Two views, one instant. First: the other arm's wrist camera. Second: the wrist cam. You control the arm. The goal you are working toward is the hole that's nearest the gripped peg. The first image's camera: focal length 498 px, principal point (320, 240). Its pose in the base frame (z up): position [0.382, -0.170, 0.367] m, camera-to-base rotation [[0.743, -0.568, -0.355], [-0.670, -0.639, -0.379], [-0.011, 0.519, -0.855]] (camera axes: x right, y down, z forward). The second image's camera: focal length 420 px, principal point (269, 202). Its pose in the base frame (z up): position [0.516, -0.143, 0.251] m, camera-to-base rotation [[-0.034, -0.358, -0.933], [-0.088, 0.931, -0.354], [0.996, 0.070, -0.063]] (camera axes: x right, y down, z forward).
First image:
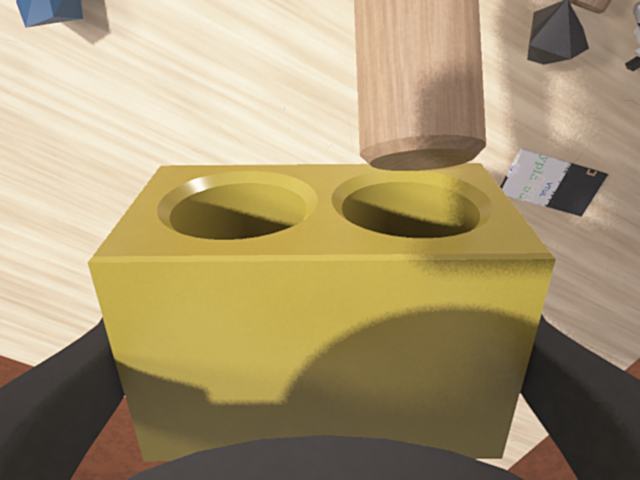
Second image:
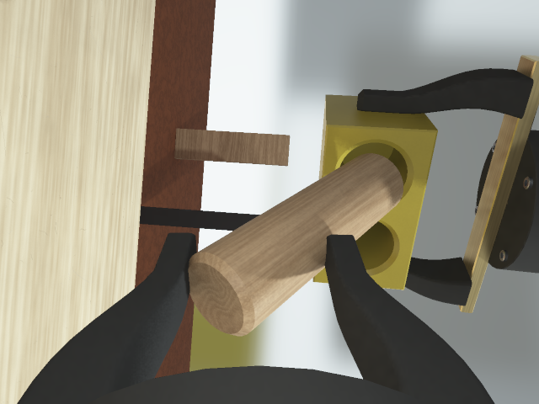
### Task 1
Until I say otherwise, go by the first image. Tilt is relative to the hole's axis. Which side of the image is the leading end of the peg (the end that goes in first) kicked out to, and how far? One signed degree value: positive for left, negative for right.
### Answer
-8°
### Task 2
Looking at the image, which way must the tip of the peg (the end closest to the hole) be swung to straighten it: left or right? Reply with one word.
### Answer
left
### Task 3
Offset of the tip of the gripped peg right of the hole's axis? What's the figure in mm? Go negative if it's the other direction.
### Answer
1.4
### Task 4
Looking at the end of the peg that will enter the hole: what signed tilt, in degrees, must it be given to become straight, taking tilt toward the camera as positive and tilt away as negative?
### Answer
-32°
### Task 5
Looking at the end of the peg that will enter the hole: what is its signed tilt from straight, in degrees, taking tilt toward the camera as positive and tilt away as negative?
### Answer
32°
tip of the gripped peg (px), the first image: (421, 161)
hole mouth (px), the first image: (410, 199)
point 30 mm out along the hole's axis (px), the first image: (425, 32)
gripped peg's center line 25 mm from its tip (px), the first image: (415, 29)
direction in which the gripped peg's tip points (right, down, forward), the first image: [0.03, 1.00, -0.06]
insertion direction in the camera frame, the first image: [0.01, 0.87, 0.50]
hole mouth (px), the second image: (373, 176)
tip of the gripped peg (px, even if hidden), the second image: (375, 181)
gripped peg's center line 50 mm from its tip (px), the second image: (296, 239)
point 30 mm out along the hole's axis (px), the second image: (382, 213)
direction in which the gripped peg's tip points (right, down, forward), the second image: [0.64, -0.37, 0.68]
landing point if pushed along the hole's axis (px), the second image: (373, 173)
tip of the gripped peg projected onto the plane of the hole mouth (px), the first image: (418, 199)
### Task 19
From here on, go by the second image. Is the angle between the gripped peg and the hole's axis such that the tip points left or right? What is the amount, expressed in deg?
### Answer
right, 31°
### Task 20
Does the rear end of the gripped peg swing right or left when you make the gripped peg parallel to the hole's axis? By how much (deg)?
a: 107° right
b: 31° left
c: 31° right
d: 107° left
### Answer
c
